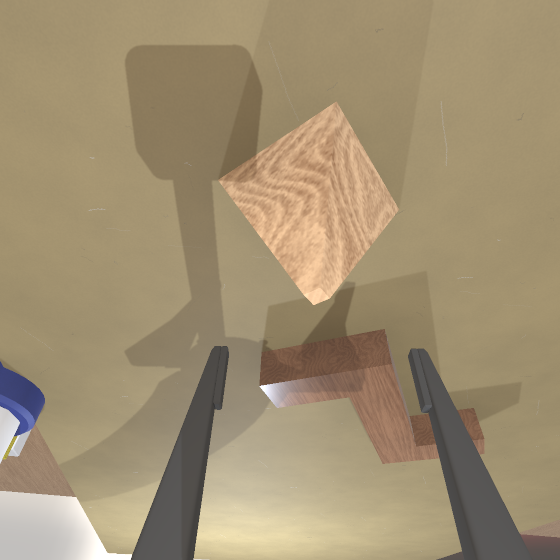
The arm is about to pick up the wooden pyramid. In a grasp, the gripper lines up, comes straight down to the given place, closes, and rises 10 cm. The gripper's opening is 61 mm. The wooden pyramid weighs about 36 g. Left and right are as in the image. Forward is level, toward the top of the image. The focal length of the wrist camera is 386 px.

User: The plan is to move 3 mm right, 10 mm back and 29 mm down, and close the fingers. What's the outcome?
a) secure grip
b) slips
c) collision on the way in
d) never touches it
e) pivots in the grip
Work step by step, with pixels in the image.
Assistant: Open fingertips: (247, 303) and (396, 305)
Their height above the table: 32 mm
Way in: clear.
Between the pads: nothing. They close 11 mm to the side of it.
Answer: d

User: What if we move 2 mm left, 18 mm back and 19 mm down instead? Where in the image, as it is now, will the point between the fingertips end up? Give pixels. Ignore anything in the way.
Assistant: (308, 335)

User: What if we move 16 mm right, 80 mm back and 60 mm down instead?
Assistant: (330, 340)

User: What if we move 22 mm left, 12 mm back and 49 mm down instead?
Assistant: (263, 273)

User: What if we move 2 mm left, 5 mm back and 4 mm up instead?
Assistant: (313, 367)

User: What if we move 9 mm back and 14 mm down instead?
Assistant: (314, 332)
